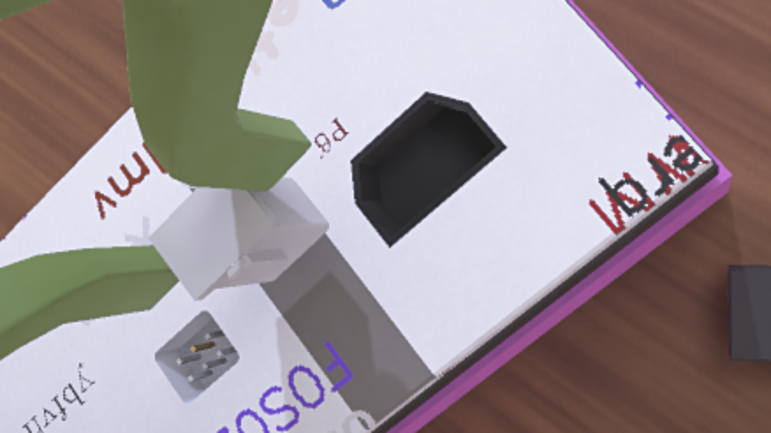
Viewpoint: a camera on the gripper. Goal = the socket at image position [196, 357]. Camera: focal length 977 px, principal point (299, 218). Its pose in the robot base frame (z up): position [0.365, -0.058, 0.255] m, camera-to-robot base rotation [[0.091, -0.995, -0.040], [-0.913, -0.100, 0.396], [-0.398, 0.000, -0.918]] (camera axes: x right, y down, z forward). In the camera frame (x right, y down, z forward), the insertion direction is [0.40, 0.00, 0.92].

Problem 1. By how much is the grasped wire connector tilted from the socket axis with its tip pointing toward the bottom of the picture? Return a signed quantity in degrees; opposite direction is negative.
0
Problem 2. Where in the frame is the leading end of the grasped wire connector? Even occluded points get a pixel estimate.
(281, 229)
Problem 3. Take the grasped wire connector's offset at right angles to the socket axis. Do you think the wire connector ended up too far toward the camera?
Yes
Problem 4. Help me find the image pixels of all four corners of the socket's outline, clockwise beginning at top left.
(151, 355), (205, 307), (242, 358), (186, 406)
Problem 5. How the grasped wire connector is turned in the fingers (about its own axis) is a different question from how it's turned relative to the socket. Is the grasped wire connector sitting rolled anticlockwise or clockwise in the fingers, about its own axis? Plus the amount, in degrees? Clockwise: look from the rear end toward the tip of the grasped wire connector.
1° clockwise
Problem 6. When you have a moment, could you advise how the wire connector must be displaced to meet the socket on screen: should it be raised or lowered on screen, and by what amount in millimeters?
Lowered, 14.8 mm
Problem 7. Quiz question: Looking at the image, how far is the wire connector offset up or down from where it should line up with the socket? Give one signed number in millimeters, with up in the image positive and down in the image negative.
+14.8 mm
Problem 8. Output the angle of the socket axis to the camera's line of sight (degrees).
30
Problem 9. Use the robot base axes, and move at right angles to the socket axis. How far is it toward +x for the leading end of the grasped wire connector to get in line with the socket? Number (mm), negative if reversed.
-19.8
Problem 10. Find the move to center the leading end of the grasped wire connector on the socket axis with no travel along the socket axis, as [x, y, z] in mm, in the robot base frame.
[-19.8, 15.5, 0.0]
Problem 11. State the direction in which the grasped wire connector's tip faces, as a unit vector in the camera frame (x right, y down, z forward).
[0.40, 0.00, 0.92]
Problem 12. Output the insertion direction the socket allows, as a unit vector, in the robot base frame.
[0.00, 0.00, -1.00]
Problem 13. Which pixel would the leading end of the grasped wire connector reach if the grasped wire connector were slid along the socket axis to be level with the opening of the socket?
(309, 228)
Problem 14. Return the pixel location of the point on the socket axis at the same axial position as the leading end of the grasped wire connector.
(161, 366)
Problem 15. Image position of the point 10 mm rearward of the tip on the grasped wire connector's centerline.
(245, 230)
